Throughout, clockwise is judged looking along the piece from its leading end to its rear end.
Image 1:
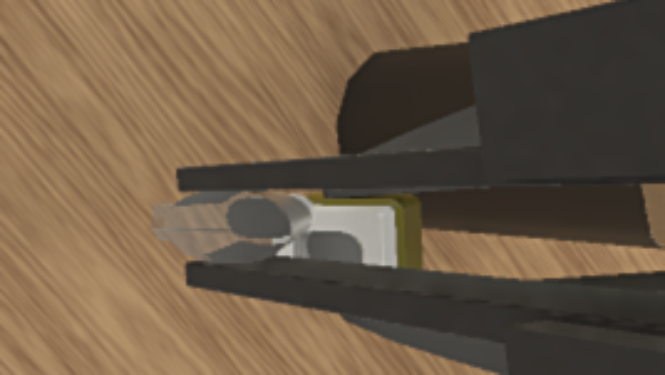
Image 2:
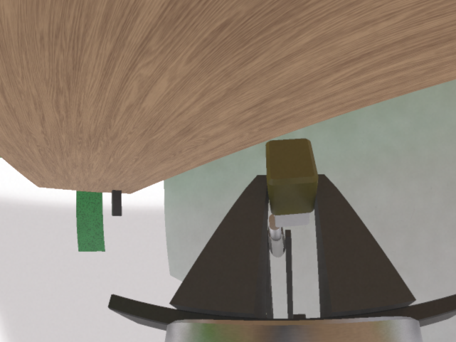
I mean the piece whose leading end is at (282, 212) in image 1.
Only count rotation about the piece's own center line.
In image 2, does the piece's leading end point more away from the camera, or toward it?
Toward
